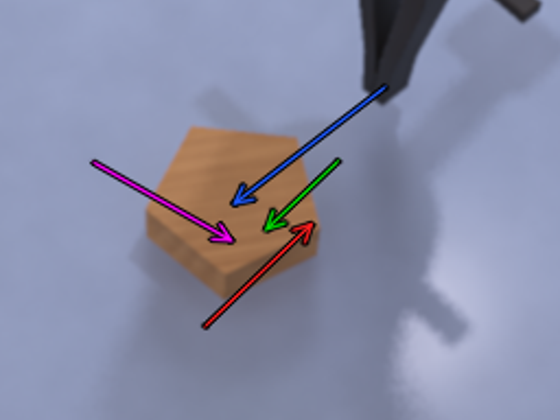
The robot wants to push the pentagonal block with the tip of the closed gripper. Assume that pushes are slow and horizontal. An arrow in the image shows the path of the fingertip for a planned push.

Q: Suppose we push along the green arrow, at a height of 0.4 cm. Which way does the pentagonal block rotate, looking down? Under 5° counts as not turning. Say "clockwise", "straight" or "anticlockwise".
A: clockwise
